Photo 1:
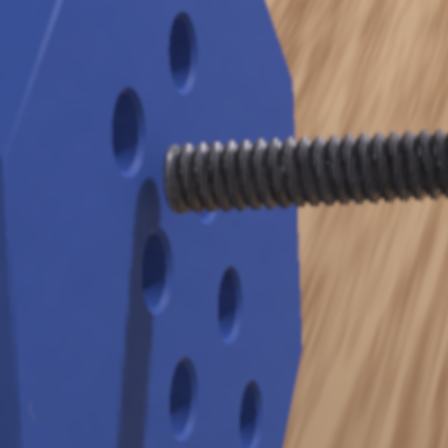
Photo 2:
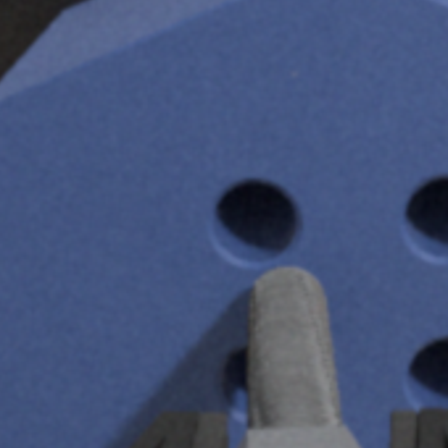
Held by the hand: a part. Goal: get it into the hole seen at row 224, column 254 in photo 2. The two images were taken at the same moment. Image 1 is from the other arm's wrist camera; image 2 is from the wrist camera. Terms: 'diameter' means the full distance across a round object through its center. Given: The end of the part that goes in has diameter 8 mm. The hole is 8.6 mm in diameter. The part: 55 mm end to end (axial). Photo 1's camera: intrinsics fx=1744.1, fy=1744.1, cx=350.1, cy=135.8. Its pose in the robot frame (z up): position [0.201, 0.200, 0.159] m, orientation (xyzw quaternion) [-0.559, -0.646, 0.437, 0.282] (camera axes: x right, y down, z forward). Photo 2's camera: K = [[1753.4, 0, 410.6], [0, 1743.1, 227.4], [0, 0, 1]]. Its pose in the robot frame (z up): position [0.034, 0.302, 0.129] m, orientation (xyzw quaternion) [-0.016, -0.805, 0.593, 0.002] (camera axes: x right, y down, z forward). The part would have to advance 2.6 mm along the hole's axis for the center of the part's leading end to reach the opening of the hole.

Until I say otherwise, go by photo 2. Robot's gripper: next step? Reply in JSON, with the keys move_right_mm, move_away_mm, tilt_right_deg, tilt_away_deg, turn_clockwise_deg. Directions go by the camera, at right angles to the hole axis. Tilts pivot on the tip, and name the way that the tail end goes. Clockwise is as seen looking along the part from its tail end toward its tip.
{"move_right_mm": -4.4, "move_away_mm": -6.9, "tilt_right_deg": -3, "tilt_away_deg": 2, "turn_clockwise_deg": 0}
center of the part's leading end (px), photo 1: (172,179)
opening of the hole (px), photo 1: (129,132)
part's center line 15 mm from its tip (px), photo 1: (304,172)
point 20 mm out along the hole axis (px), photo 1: (308,131)
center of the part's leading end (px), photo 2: (287,301)
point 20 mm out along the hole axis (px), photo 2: (242,288)
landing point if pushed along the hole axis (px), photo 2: (288,293)
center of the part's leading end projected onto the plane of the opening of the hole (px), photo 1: (150,179)
